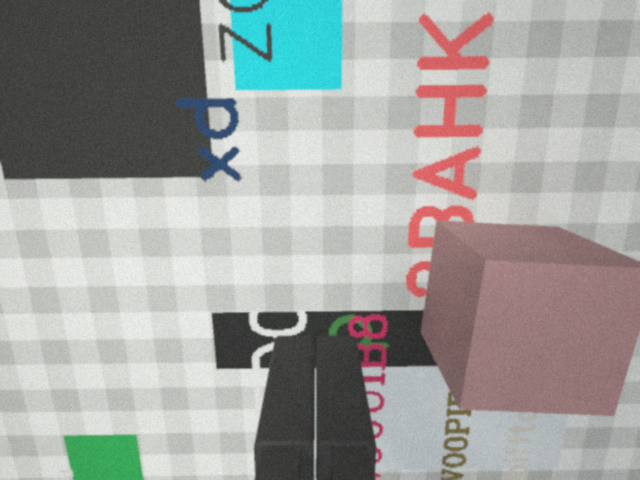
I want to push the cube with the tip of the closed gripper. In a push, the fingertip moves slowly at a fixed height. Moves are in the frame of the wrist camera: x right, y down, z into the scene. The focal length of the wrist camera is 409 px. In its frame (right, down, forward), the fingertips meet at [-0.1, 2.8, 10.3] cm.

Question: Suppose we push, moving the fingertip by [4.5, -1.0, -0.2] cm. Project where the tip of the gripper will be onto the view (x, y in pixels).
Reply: [498, 314]

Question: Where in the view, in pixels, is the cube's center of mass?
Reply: [515, 307]

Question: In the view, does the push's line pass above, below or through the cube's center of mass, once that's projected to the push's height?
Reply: Through it

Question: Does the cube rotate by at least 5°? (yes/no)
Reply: no

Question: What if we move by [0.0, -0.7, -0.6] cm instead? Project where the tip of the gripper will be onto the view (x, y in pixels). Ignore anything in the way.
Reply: [315, 326]
